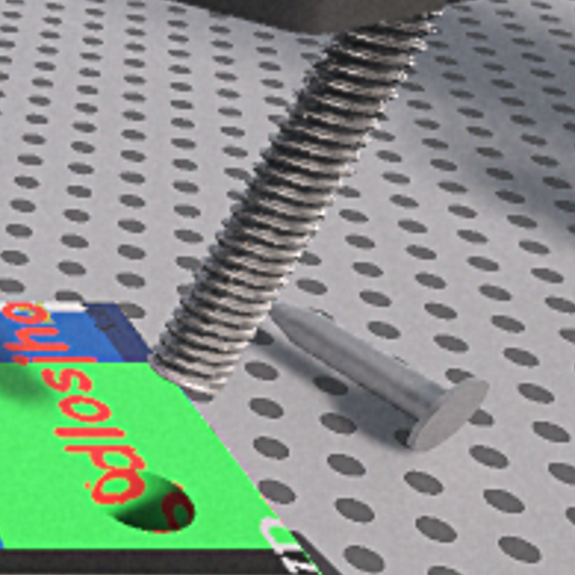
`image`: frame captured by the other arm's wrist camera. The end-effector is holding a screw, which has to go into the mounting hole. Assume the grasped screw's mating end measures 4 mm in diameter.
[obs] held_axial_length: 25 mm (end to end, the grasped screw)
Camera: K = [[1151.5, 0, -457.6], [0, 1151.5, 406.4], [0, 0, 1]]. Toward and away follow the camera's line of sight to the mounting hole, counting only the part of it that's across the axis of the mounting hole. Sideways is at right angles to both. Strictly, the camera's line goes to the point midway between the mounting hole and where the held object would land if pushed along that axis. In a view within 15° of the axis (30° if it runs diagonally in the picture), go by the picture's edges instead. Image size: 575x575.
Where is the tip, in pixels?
[183, 375]
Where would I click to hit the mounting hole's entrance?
[141, 499]
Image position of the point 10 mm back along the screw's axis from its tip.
[284, 198]
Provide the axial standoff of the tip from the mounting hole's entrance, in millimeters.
7.3
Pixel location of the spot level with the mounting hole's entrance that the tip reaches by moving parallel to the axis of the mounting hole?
[139, 480]
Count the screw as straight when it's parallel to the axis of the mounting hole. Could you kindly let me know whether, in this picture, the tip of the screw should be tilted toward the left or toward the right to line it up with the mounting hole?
The tip should be tilted toward the right.
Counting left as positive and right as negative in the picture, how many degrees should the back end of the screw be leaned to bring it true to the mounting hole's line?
7°
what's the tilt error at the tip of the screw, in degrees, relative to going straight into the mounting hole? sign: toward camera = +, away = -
+11°
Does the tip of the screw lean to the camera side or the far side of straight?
It leans to the camera side, by 11°.
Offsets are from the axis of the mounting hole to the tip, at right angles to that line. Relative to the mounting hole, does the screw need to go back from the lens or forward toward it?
Forward toward the lens, 1.6 mm.
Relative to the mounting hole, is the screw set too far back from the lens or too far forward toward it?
Too far back from the lens, 1.6 mm.
